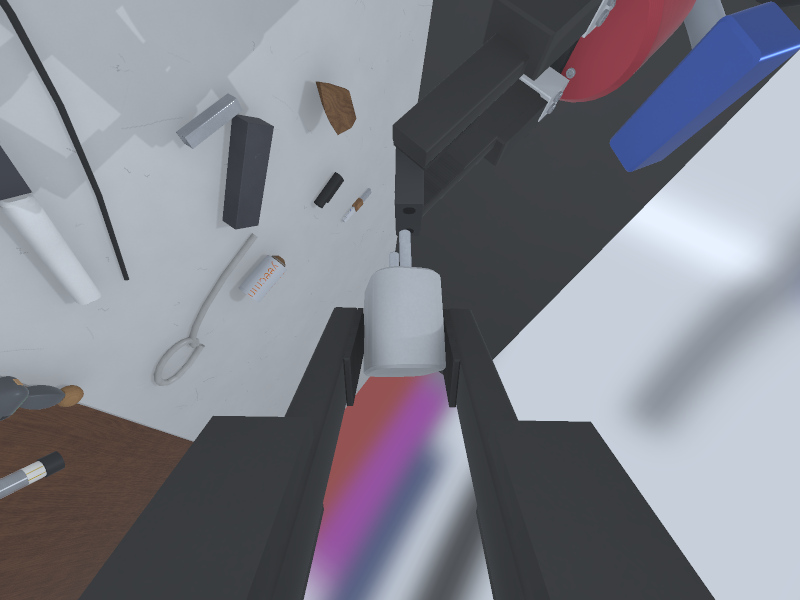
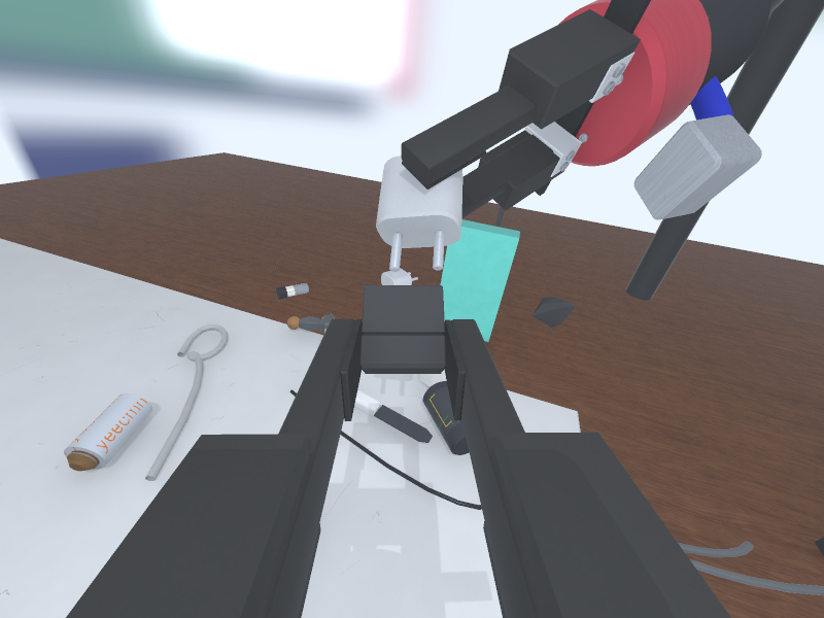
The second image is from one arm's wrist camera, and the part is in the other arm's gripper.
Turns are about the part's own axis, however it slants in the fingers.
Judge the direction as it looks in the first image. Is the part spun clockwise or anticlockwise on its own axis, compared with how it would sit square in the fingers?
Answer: clockwise
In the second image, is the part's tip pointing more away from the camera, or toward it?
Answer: toward
